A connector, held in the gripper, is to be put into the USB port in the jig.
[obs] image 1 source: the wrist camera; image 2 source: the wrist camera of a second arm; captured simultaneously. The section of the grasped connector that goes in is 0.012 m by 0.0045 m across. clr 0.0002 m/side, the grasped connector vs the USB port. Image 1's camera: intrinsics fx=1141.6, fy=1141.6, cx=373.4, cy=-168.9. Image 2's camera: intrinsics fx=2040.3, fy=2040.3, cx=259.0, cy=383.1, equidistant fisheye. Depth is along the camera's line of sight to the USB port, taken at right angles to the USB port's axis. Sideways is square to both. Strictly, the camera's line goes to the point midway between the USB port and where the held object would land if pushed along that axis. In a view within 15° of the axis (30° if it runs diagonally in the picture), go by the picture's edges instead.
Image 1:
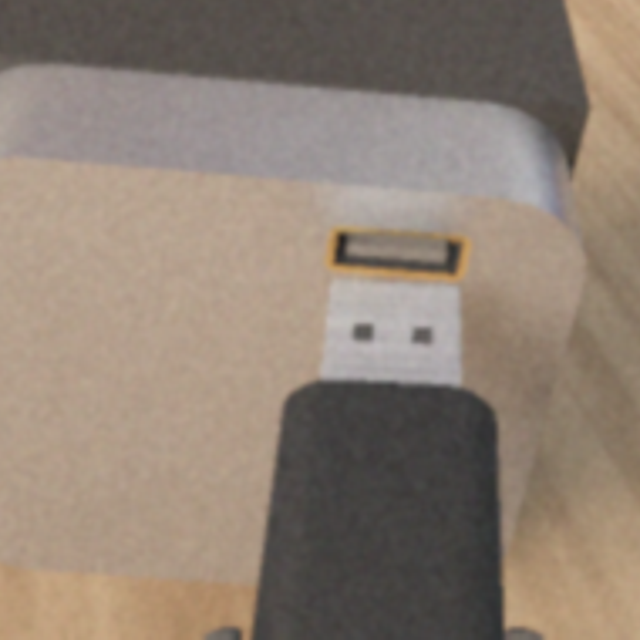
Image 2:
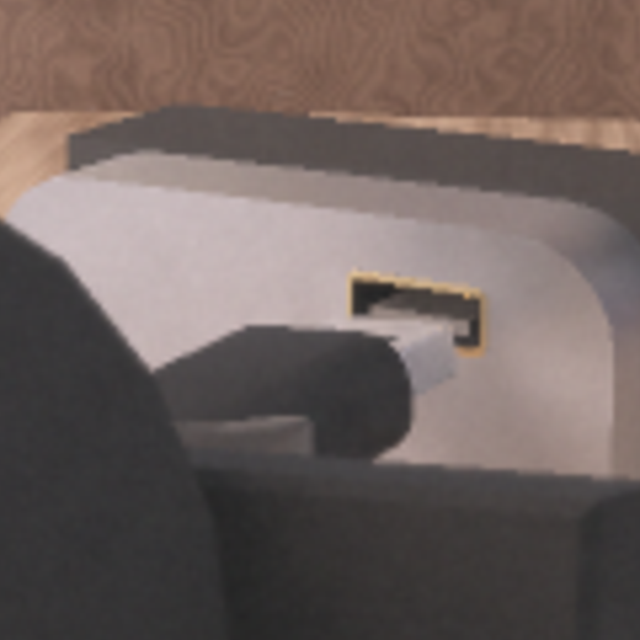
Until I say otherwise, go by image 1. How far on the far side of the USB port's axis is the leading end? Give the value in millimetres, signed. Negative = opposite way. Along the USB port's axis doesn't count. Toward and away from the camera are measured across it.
1.8
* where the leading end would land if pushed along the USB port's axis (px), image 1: [394, 266]
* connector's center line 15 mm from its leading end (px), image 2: [298, 396]
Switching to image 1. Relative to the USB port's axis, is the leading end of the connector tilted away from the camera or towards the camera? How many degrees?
towards, 1°
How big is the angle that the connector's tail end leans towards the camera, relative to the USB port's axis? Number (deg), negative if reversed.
-1
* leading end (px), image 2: [395, 344]
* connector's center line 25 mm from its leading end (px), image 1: [381, 577]
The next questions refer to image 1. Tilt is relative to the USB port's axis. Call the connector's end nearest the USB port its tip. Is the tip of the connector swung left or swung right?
It's swung right.
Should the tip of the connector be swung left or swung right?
It should be swung left.
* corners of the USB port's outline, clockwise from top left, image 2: [352, 277], [480, 296], [479, 350], [352, 330]
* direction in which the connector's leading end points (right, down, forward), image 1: [0.06, -0.49, 0.87]
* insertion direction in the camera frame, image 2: [0.52, -0.27, 0.81]
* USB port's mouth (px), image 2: [415, 313]
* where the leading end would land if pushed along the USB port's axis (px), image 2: [414, 333]
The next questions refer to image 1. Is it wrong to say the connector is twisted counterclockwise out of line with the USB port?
No
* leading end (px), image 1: [395, 297]
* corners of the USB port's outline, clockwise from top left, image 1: [336, 230], [464, 240], [457, 275], [331, 265]
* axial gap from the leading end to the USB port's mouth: 3.6 mm
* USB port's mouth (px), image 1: [397, 253]
